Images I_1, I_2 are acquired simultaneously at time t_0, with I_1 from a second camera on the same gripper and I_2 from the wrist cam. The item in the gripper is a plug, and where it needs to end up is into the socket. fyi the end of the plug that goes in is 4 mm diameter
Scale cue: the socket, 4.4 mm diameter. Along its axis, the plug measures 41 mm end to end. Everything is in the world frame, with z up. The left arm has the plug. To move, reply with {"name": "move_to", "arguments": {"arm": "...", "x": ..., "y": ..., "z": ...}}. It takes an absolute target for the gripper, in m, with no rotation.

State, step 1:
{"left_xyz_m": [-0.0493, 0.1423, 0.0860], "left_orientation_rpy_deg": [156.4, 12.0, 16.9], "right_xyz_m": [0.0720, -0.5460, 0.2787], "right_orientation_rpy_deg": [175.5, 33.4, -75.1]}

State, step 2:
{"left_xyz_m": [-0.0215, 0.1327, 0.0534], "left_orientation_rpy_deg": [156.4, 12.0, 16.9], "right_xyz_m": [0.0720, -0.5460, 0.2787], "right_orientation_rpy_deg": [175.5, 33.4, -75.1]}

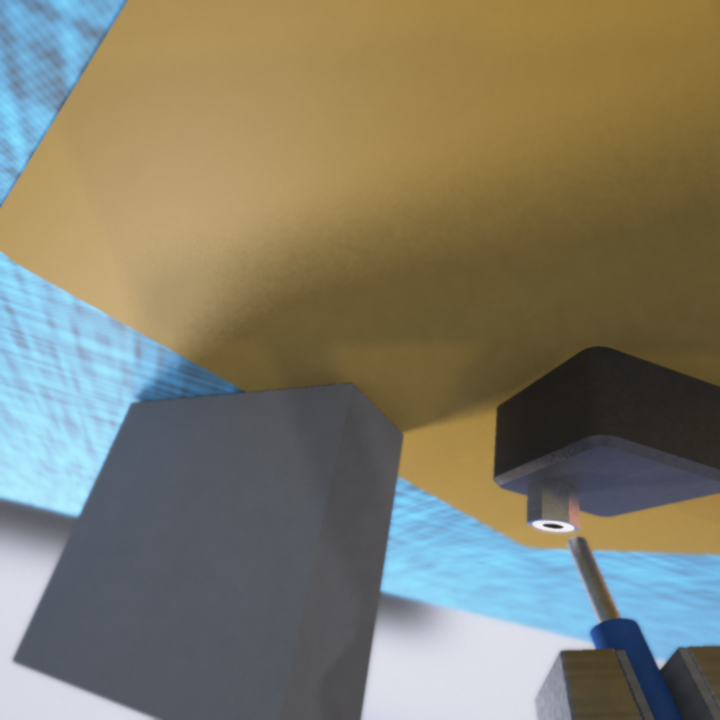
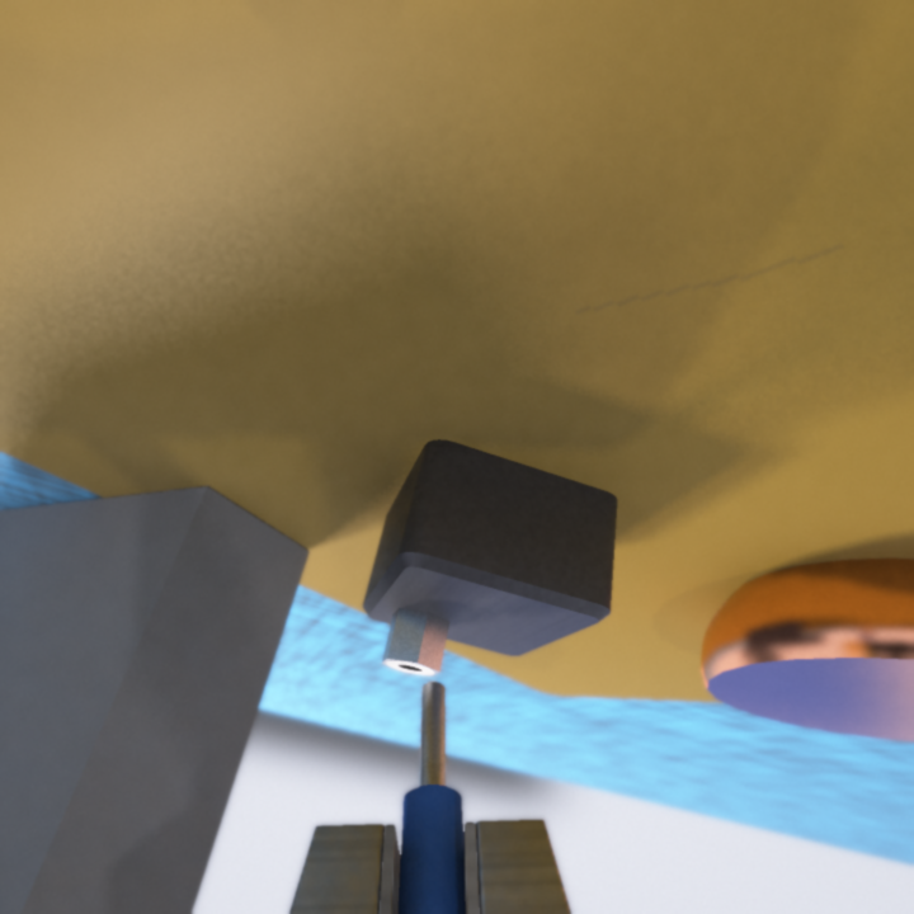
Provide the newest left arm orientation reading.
[156.4, 12.0, 16.9]
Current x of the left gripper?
-0.0215 m
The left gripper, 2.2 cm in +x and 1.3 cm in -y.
{"name": "move_to", "arguments": {"arm": "left", "x": 0.0005, "y": 0.1197, "z": 0.0534}}
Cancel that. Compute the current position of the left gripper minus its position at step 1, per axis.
[0.0278, -0.0096, -0.0326]
